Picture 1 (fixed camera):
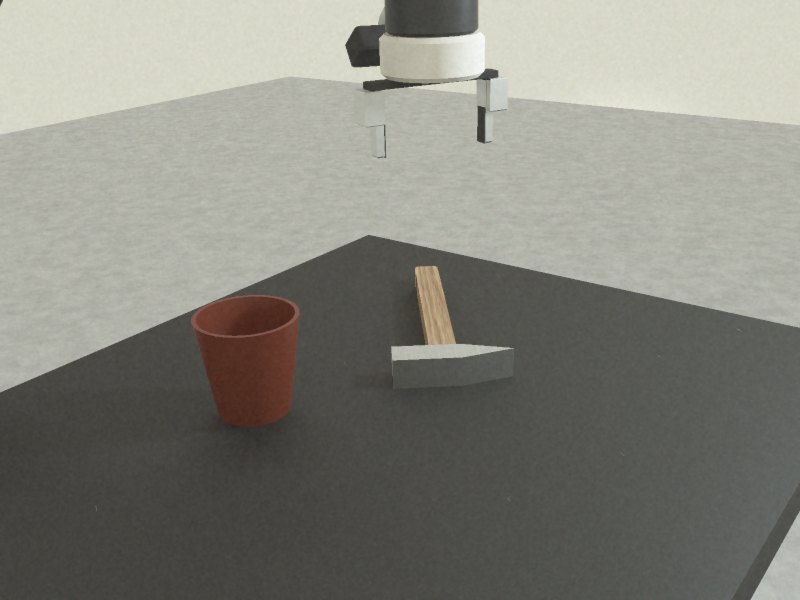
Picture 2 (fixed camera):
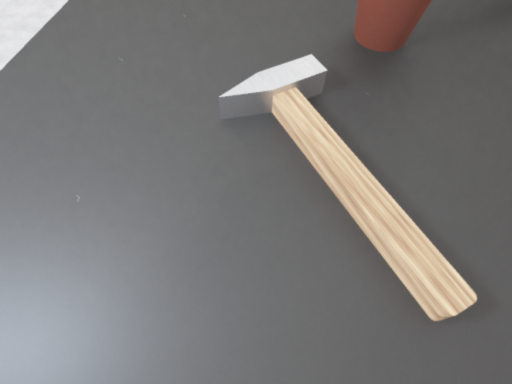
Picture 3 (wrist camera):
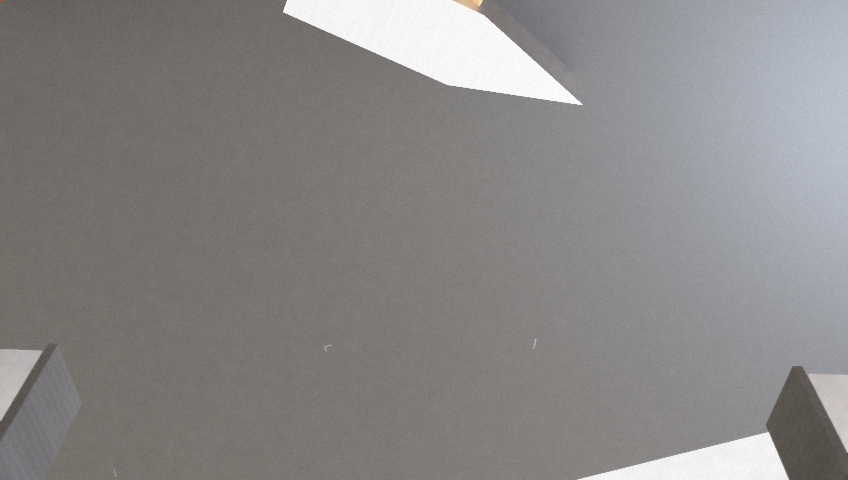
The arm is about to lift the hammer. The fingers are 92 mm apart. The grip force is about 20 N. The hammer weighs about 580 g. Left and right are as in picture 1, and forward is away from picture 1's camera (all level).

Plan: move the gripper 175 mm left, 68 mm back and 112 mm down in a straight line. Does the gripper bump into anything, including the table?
No.
